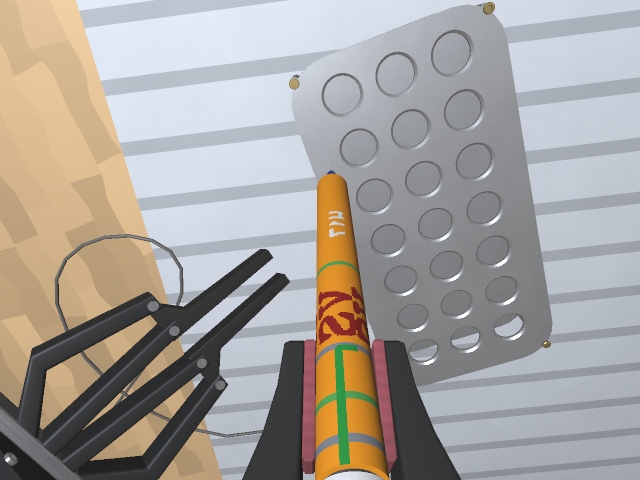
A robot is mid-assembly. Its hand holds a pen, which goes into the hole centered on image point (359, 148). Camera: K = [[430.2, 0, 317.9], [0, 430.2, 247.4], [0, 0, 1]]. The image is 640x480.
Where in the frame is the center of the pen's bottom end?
[331, 170]

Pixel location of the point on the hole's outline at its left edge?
[341, 148]

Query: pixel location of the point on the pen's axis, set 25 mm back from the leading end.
[333, 200]

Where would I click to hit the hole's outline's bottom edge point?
[358, 166]

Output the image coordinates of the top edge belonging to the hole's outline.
[360, 130]

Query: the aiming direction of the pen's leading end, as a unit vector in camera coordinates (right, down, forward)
[0.00, -0.52, 0.85]

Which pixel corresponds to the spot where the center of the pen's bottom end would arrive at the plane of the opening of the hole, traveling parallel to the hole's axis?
[326, 144]

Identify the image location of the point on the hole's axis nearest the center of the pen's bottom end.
[373, 176]

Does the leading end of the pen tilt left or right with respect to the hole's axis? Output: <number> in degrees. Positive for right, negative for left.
1

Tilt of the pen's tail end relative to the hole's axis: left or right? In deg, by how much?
1° left

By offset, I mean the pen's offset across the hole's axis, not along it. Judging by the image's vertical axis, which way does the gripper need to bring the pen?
Down

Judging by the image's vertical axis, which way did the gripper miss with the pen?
Up

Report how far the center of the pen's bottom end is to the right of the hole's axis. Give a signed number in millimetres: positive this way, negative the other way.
-15.5

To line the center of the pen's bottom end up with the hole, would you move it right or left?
right

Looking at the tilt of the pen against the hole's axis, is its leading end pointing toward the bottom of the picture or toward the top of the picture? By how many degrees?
7° up

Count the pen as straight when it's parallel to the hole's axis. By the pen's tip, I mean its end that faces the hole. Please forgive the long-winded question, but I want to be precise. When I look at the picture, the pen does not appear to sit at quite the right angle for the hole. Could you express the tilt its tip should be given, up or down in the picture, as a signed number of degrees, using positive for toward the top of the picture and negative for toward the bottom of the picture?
-7°
